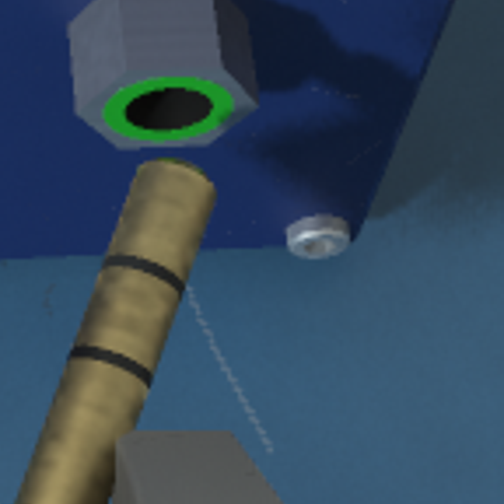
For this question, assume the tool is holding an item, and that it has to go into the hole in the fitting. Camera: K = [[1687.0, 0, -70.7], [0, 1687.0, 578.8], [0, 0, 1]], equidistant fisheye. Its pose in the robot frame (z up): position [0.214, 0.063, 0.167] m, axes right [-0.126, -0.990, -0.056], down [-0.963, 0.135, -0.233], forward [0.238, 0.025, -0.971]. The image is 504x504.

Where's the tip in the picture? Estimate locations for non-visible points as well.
(180,172)
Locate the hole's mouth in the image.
(168,109)
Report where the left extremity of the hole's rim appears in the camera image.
(123,114)
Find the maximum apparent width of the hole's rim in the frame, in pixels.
89 px
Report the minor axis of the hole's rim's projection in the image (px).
43 px
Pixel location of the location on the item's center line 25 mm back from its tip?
(73,471)
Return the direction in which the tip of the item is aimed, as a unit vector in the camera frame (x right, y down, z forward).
[0.35, -0.92, 0.16]
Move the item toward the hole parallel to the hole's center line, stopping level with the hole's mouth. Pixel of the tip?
(171,91)
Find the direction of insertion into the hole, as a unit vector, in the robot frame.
[1.00, -0.08, 0.00]
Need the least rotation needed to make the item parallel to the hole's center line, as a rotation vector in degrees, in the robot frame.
[0, 2, 23]
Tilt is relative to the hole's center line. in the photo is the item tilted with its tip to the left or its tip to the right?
right
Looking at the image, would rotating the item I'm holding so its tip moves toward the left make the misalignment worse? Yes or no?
No
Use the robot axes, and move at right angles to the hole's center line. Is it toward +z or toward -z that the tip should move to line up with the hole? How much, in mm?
-z, 2.8 mm
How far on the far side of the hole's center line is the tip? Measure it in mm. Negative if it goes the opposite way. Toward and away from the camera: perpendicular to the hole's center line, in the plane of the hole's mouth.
-2.8
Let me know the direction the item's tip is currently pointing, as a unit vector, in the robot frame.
[0.88, -0.47, 0.04]
